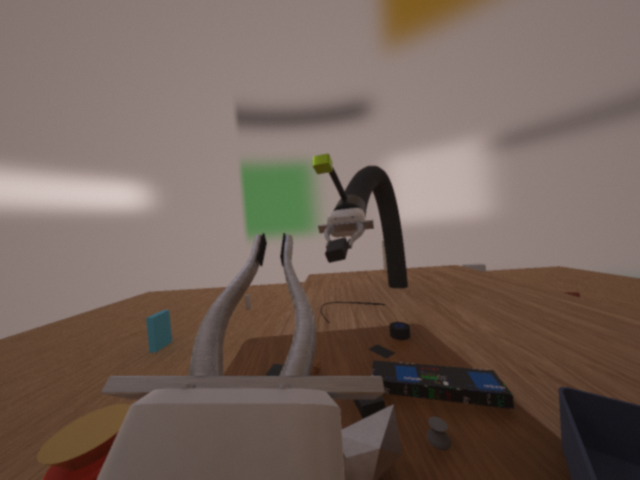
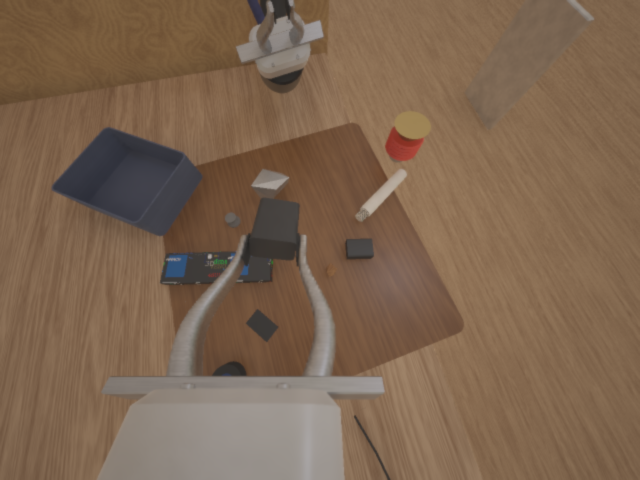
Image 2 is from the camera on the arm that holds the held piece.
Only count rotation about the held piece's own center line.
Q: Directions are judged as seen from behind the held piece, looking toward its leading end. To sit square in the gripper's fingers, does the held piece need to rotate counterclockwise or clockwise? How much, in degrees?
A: 11 degrees counterclockwise

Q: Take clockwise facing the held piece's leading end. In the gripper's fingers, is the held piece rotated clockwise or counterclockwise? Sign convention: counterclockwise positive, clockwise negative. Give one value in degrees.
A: 11
